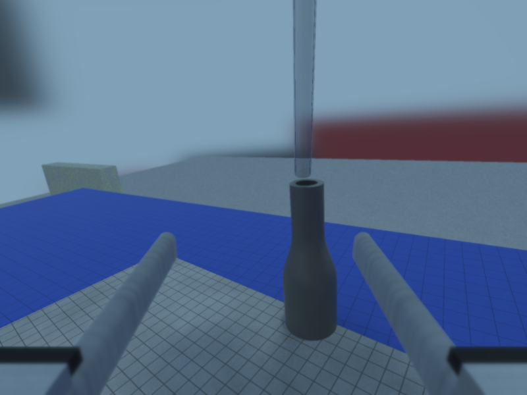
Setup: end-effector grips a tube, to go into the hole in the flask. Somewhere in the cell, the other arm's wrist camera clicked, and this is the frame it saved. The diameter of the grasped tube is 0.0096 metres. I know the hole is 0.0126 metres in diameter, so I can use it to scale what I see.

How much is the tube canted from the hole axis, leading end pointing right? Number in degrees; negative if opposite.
-2

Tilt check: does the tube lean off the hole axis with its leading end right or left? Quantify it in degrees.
left, 2°

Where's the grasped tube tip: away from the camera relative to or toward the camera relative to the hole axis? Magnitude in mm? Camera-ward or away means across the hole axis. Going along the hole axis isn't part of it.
Can't tell exactly from this view: probably between 5 mm away and 15 mm away. I'd look again from closer, or from another side.

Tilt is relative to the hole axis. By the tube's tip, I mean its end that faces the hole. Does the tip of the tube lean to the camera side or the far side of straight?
It leans to the far side, by 20°.

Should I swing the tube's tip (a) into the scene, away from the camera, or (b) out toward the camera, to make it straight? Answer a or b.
b
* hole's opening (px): (306, 182)
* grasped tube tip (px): (302, 173)
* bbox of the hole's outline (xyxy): [295, 180, 317, 185]
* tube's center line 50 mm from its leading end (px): (303, 85)
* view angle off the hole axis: 76°
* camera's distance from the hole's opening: 16.2 cm
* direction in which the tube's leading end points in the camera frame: [0.07, 0.79, 0.60]
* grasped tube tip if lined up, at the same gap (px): (306, 176)
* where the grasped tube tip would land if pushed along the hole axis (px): (303, 180)
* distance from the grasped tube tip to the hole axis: 7 mm
